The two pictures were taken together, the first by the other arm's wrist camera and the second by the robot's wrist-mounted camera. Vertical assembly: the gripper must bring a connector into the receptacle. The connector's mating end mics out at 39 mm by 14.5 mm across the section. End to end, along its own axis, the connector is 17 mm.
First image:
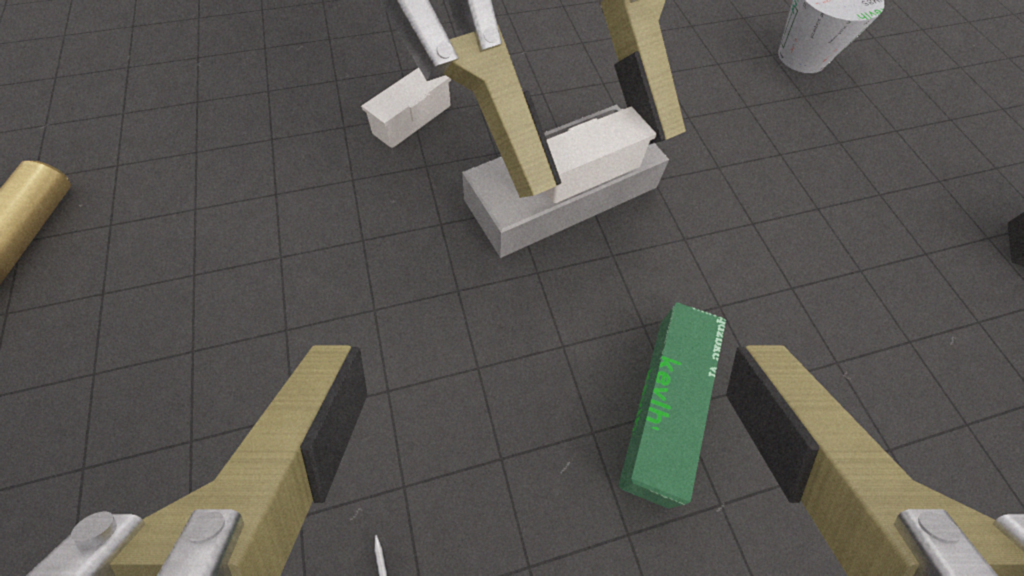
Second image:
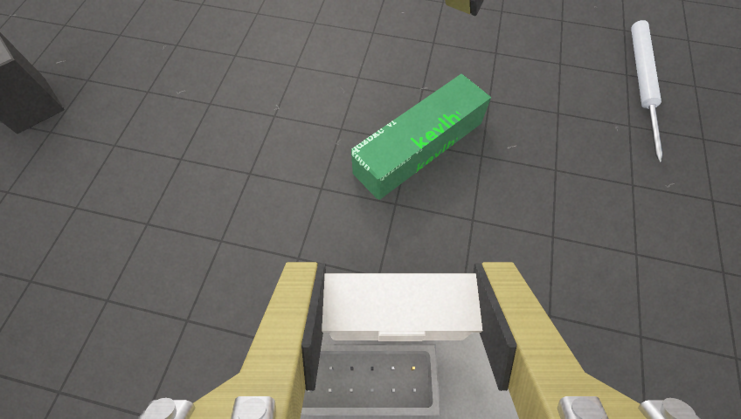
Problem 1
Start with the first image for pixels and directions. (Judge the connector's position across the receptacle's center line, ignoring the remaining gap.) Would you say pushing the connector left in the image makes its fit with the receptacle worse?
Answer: No
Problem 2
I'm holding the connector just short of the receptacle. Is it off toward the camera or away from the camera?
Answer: It's off toward the camera.
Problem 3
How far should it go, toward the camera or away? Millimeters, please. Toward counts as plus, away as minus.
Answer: -20 mm
